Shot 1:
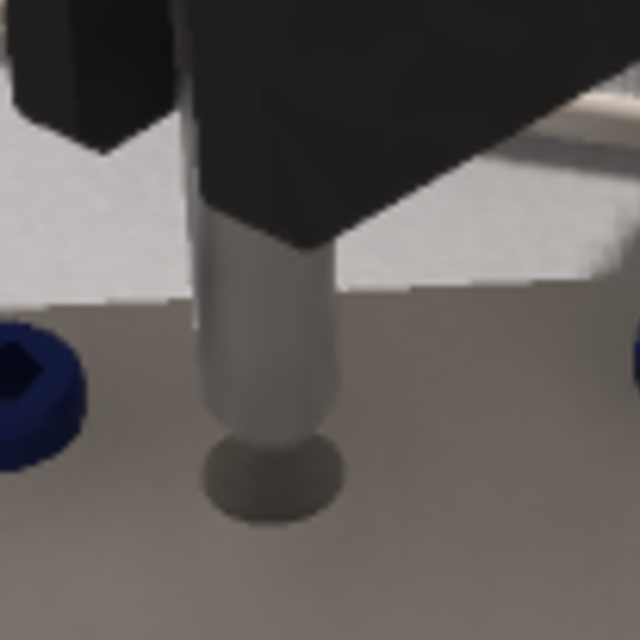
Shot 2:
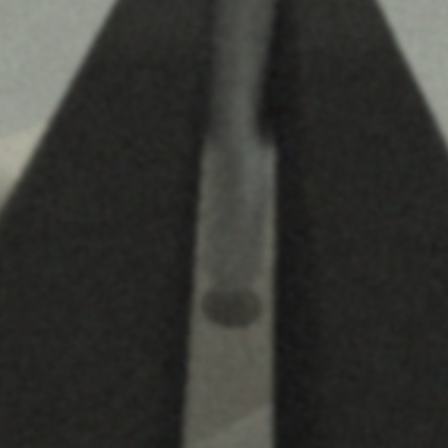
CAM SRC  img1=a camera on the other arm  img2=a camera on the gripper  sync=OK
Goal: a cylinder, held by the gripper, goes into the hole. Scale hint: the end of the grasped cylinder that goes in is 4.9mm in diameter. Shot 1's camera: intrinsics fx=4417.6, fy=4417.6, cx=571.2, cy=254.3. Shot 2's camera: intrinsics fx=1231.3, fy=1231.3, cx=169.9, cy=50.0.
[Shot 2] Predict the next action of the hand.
It's lined up and straight, so push it straight in.
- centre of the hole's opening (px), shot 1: [273, 474]
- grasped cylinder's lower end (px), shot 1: [273, 447]
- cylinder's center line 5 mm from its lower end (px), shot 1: [267, 340]
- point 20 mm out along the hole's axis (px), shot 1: [247, 20]
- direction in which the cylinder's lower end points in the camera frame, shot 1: [0.00, 0.75, 0.66]
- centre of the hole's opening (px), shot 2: [231, 305]
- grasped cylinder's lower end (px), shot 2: [231, 292]
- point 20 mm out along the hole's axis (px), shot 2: [243, 90]
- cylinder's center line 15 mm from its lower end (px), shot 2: [239, 133]
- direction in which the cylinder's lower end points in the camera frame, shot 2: [-0.01, 0.86, 0.52]
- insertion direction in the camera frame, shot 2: [-0.01, 0.86, 0.52]
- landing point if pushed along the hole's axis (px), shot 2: [230, 305]
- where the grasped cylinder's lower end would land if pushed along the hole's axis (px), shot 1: [274, 475]
